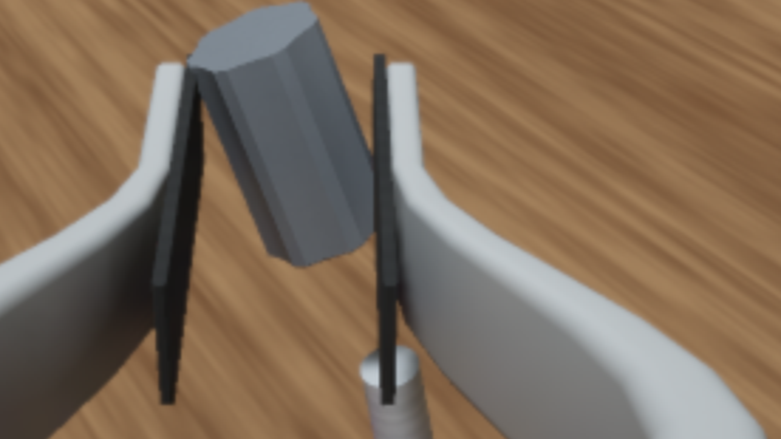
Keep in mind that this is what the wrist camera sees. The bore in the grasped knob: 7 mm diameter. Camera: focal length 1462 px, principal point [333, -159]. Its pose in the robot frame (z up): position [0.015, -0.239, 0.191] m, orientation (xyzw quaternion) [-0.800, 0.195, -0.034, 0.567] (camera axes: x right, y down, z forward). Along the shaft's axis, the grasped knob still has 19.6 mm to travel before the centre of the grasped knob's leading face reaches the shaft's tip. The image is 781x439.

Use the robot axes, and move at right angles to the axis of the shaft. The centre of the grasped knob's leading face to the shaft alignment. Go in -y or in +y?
-y
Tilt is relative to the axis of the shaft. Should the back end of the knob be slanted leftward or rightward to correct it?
It should be slanted rightward.
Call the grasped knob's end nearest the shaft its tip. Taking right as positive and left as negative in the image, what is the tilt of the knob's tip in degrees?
9.7°
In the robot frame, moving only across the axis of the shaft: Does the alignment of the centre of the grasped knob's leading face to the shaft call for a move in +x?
Yes
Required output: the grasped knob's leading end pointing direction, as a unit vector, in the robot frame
[0.13, -0.15, -0.98]
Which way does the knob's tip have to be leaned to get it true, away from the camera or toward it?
Away
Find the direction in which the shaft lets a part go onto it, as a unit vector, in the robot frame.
[0.00, 0.00, -1.00]
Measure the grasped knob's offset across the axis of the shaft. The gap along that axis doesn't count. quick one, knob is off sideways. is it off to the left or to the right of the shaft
to the left
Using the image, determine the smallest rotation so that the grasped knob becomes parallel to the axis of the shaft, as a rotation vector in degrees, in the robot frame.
[9, 8, 0]
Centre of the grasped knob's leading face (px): [329, 226]
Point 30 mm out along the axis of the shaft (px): [345, 137]
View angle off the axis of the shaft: 49.4 degrees
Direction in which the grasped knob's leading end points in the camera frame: [0.34, 0.91, 0.25]
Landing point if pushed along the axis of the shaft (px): [359, 372]
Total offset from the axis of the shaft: 3.5 mm
